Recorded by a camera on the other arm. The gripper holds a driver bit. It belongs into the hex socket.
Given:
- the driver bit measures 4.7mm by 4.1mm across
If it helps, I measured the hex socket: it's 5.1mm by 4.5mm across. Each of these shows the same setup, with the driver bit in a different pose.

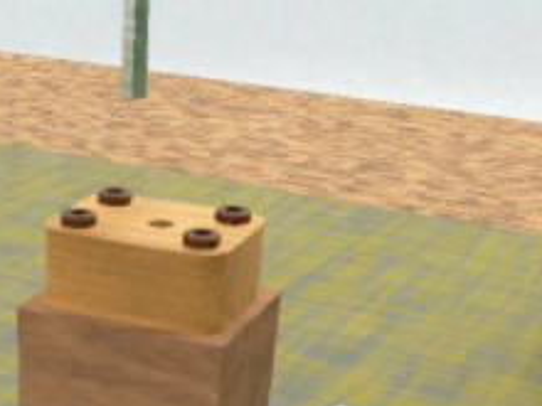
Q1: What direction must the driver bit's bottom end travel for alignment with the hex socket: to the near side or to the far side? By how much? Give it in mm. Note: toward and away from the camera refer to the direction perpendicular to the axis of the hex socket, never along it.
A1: Near side, 1 mm
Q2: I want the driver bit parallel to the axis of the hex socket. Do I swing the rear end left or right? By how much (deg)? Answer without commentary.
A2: 0 degrees
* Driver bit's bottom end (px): (133, 97)

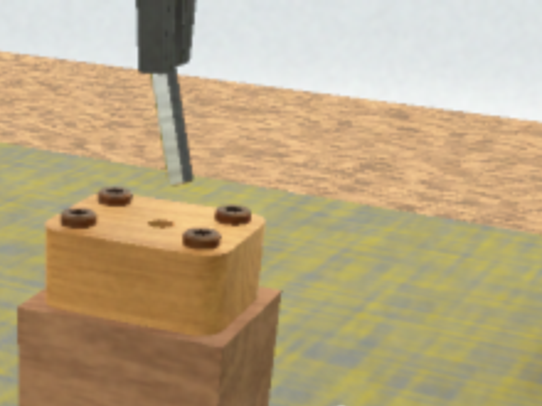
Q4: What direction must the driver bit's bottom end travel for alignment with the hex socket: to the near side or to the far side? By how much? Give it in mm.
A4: Far side, 1 mm
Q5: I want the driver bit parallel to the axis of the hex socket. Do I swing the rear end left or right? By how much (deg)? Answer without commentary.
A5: Right, 13 degrees
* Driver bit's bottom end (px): (180, 182)

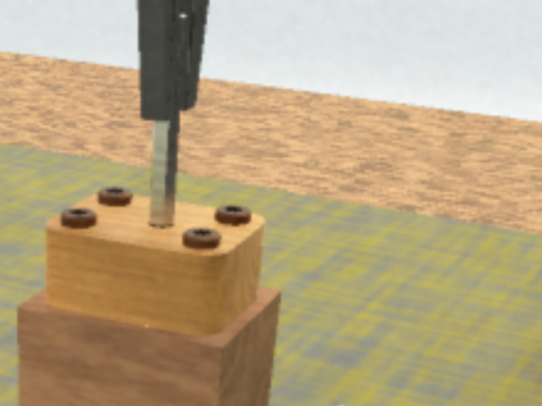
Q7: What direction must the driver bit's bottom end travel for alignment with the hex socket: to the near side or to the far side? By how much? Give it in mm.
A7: 0 mm
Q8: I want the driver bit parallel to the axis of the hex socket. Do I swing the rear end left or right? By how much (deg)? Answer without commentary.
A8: 0 degrees
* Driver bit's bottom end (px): (161, 223)

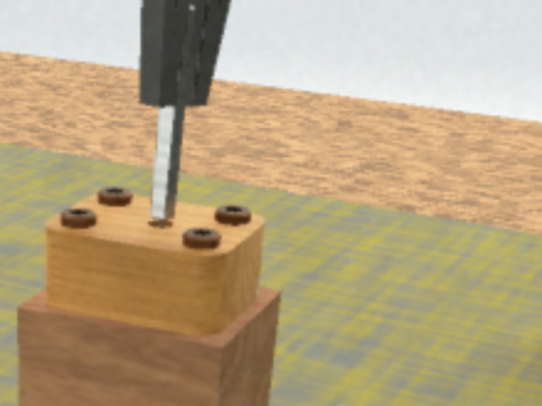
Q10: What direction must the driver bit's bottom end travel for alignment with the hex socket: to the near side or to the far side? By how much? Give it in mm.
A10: 0 mm
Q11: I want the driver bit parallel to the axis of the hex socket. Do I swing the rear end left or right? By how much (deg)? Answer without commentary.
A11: Left, 2 degrees
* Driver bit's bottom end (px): (161, 217)

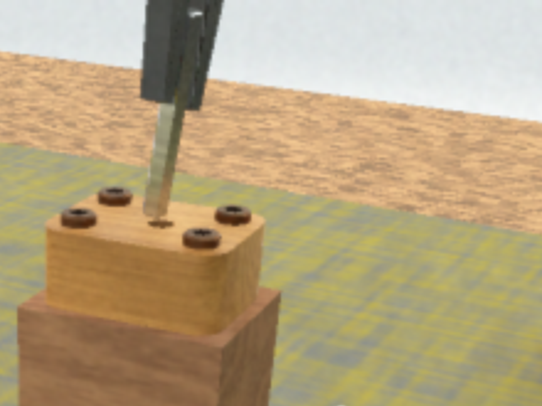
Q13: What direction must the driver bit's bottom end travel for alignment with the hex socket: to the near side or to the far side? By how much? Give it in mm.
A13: Near side, 3 mm
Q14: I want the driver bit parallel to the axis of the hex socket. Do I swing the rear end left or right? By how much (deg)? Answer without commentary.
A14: Left, 7 degrees
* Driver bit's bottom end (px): (154, 213)

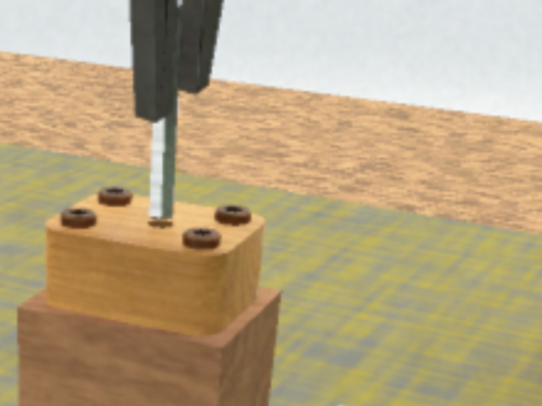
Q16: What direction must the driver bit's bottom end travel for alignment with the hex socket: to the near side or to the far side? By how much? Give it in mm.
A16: 0 mm
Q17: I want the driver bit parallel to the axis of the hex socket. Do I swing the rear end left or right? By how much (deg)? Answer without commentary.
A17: Right, 1 degree
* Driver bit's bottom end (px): (161, 218)

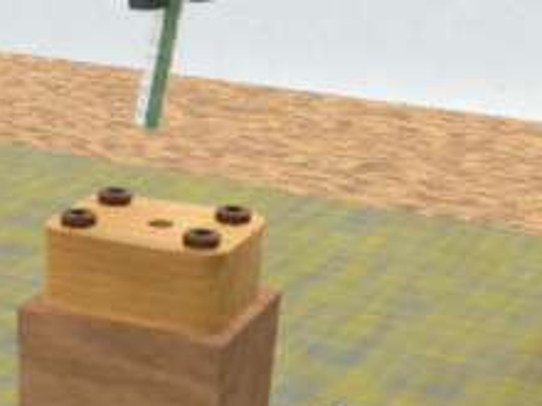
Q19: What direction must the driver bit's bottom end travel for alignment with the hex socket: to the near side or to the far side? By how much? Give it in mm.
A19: Far side, 2 mm
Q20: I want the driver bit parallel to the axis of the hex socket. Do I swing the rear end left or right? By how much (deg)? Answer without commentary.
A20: Left, 8 degrees
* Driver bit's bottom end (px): (146, 126)
